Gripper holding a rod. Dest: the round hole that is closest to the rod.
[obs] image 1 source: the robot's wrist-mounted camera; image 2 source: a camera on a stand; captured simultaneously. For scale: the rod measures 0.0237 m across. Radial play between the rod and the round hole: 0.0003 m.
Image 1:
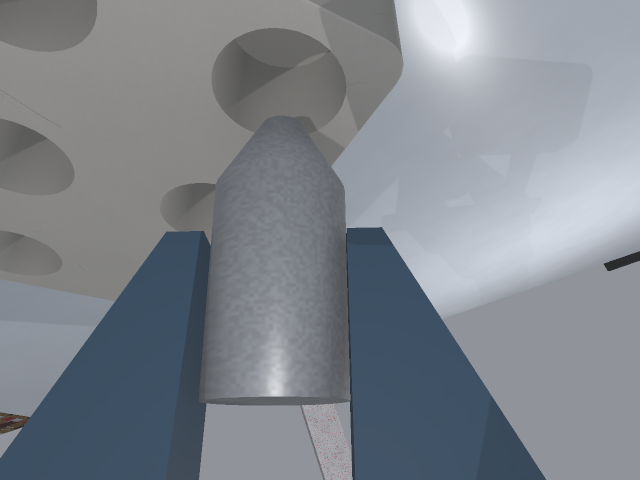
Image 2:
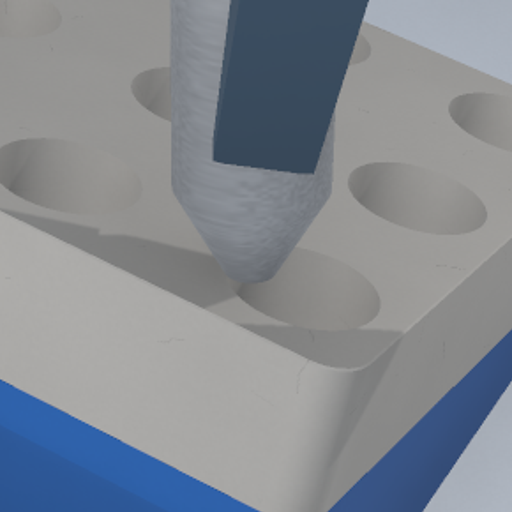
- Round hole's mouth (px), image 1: (279, 89)
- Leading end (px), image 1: (282, 127)
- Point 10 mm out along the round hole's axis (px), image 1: (276, 128)
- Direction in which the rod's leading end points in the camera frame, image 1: [-0.01, -0.93, 0.36]
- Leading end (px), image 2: (250, 270)
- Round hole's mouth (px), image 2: (303, 286)
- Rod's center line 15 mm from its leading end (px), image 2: (252, 180)
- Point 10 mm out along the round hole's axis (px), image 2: (319, 229)
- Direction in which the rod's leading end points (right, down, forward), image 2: [-0.02, 0.80, 0.60]
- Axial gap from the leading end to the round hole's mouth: 1.0 mm
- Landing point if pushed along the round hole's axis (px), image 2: (249, 275)
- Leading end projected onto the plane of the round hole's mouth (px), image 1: (282, 124)
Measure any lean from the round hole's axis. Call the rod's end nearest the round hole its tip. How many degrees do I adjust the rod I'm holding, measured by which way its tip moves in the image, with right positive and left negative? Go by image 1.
1.7°
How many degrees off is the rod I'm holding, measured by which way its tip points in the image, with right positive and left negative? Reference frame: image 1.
-1.7°
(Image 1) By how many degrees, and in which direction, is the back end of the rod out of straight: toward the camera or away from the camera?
11.7°, away from the camera
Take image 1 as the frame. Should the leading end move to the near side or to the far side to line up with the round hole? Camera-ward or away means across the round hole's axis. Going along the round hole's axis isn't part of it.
Near side
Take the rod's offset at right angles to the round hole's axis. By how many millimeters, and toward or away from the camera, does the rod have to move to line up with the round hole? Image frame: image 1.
8.4 mm toward the camera.
